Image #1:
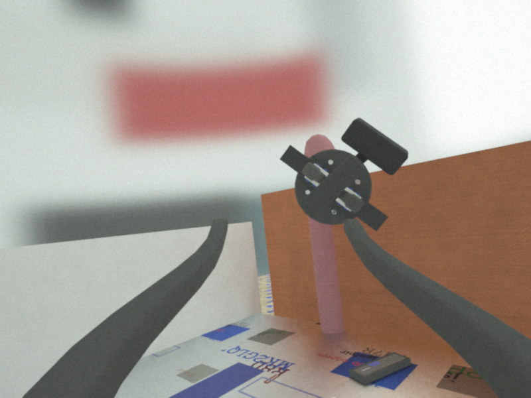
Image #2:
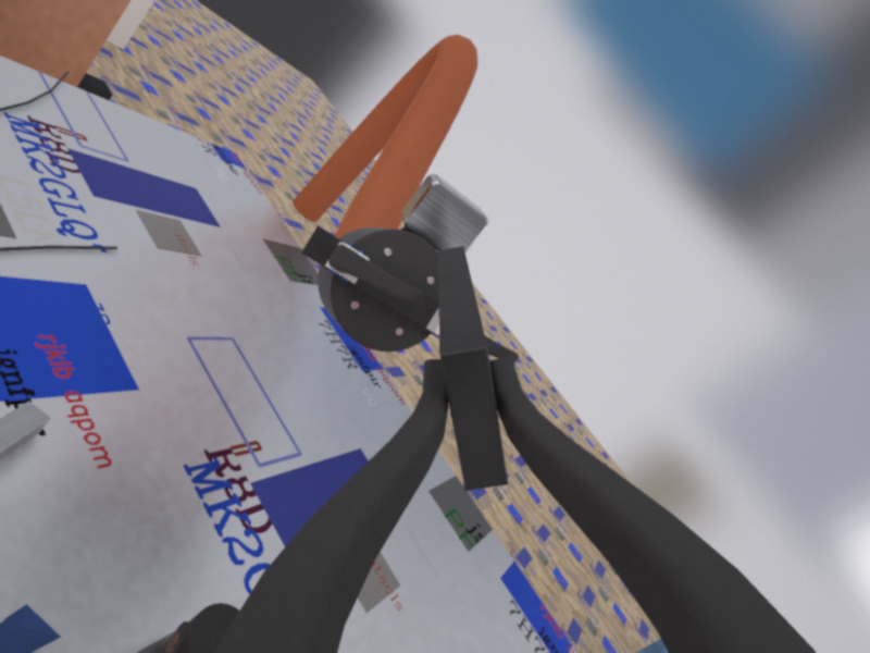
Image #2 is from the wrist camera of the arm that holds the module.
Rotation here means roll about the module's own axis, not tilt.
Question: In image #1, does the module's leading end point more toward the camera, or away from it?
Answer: toward
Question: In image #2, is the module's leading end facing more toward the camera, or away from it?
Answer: away
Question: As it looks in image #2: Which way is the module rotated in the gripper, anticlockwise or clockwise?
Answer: anticlockwise
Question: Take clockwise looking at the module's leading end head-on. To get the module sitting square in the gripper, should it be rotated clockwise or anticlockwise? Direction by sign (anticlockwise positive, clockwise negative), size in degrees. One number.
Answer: 10
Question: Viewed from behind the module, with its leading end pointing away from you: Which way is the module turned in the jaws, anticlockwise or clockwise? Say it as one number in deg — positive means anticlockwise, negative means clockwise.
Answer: 10
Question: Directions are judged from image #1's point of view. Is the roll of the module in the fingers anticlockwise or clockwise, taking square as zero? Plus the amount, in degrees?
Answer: clockwise, 10°
